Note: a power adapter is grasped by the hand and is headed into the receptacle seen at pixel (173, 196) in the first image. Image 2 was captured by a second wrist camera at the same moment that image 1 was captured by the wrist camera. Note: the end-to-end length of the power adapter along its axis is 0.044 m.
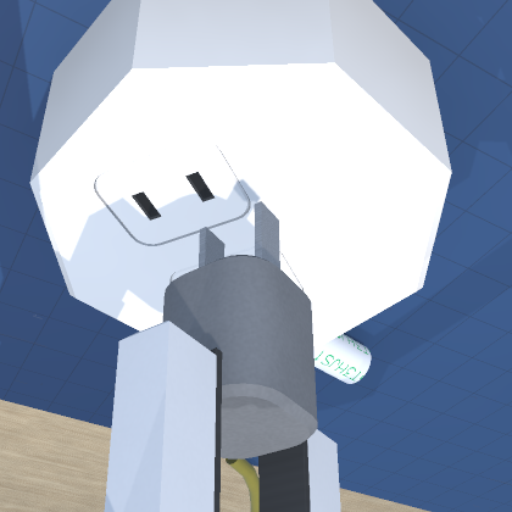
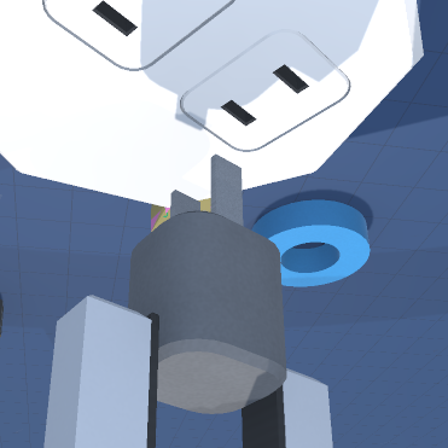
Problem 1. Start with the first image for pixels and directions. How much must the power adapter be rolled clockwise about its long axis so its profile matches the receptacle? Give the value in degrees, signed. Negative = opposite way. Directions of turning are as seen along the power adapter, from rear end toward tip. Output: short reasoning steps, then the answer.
Across its tip, its midline runs from (209, 236) to (270, 209)
Matched to the receptacle, that would run from (206, 233) to (272, 212)
So it's rolled about 9° counterclockwise
Answer: 9

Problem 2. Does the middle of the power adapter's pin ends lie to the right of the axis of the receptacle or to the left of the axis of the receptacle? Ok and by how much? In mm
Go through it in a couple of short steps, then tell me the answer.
Tip at (239, 223), receptacle at (173, 196)
Gap along the axis ≈ 12.1 mm
Pushed straight in, it lands at (239, 179)
Its miss has a component of 65.4 px right
Scale that way ≈ 4.9 px/mm
Offset = 65.4 / 4.9 = 13.3 mm
Answer: right, 13.3 mm

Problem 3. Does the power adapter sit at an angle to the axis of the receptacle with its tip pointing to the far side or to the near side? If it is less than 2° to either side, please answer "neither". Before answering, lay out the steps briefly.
Tip at (239, 223)
30 mm back along its center line: (238, 356)
If it were straight, that would be at (237, 349)
The difference has a component of 7.4 px to the far side
At about 3.34 px/mm, that's 7.4 / 3.34 = 2.2 mm
Its rear end leans asin(2.2 / 30) = 4° that way, so its tip points to the near side
Answer: near side

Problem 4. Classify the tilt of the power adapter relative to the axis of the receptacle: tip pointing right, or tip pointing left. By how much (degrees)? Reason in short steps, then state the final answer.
Tip at (239, 223)
30 mm back along its center line: (238, 356)
If it were straight, that would be at (237, 349)
The difference has a component of 1.9 px right
At about 5.74 px/mm, that's 1.9 / 5.74 = 0.3 mm
Its rear end leans asin(0.3 / 30) = 1° that way, so its tip points left
Answer: left, 1°

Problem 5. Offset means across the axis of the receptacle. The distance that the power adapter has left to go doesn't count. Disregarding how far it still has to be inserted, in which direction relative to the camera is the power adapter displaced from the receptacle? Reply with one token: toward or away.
toward

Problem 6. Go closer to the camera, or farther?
Farther.

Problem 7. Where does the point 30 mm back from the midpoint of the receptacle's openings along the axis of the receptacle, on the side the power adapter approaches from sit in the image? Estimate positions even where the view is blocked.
(164, 311)

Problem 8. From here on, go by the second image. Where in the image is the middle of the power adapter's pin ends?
(205, 179)

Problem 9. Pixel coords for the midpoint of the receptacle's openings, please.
(264, 96)

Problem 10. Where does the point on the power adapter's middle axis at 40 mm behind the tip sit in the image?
(205, 362)

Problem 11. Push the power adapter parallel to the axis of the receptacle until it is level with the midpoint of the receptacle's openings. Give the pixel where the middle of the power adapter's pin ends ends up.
(203, 129)
